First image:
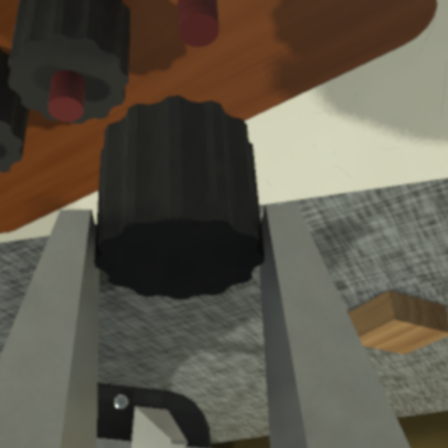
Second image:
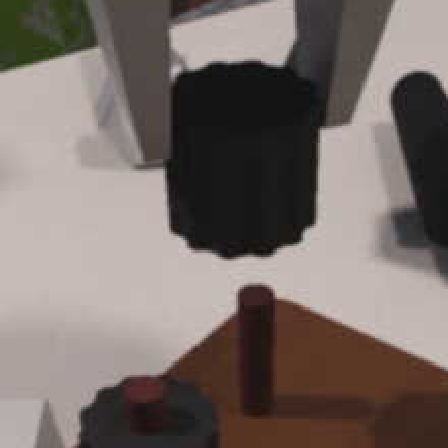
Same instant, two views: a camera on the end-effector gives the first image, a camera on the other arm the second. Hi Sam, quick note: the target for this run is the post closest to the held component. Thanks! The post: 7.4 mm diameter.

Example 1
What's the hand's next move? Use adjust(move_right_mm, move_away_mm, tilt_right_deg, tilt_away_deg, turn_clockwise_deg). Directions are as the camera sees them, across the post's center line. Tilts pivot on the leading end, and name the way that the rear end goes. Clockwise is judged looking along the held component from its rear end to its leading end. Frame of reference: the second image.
adjust(2.4, 7.3, 0, 0, 0)
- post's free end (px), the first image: [198, 31]
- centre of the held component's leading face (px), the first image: [176, 150]
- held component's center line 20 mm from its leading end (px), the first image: [178, 250]
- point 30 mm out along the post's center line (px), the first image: [205, 160]
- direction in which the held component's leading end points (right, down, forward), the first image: [0.00, -0.86, 0.51]
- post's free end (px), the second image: [255, 295]
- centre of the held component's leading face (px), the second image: [241, 216]
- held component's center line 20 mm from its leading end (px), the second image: [239, 109]
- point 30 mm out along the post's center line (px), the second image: [254, 157]
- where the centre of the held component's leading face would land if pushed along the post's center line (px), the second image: [244, 318]
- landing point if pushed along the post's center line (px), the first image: [174, 58]
